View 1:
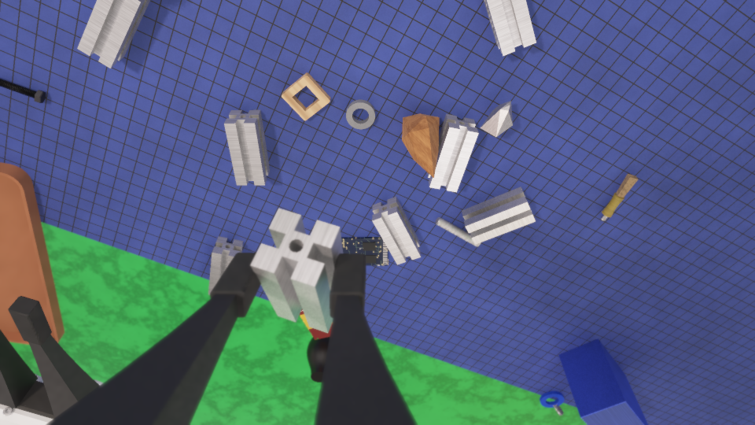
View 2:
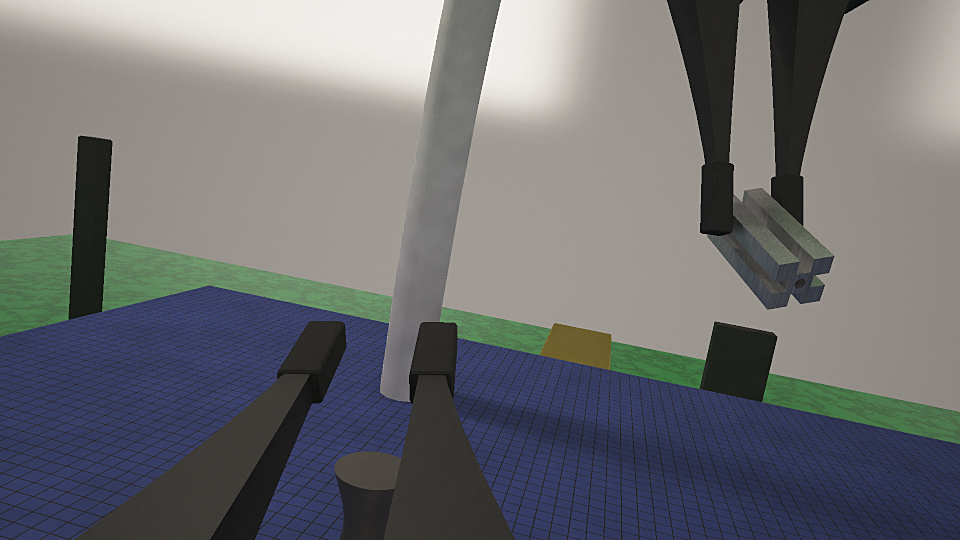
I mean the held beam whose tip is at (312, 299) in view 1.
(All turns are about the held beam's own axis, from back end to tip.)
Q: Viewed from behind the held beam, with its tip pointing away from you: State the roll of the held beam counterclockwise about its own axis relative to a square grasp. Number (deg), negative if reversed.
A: -18
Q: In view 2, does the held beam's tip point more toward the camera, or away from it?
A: toward
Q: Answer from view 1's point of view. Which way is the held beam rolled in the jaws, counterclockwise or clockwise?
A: clockwise
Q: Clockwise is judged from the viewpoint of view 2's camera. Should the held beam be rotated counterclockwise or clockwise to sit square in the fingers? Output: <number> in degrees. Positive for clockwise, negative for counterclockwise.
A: 18
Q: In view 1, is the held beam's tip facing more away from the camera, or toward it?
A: away
